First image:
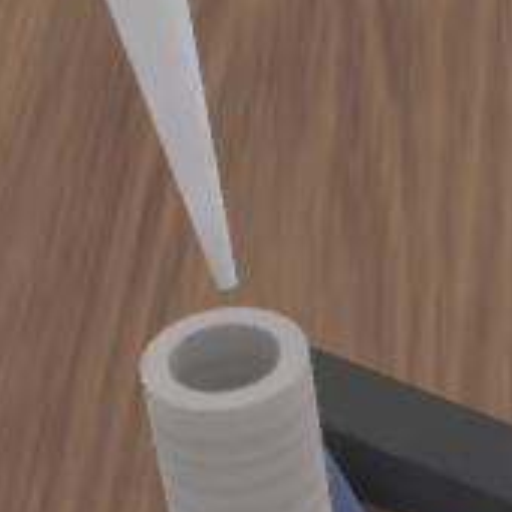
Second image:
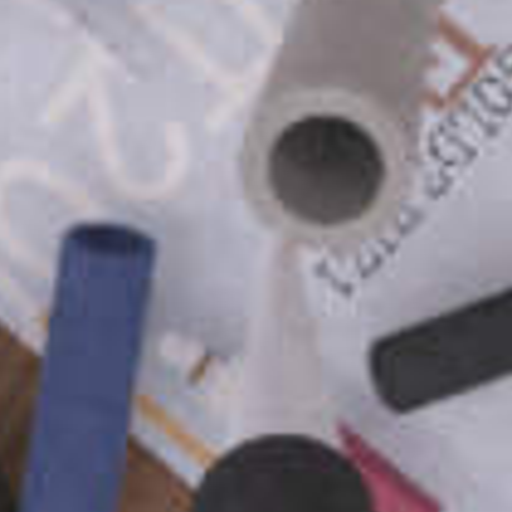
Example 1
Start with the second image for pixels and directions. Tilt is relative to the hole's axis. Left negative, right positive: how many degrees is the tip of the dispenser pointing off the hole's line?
-6°

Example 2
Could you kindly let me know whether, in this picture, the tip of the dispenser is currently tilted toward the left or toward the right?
The tip is tilted toward the left.

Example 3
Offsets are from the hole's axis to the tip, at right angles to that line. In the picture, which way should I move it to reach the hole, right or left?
right

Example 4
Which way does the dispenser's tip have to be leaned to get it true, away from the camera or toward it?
Toward

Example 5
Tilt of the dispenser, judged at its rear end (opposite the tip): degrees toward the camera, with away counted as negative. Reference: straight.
5°

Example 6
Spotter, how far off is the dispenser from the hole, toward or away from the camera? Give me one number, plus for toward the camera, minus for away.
-4.9 mm
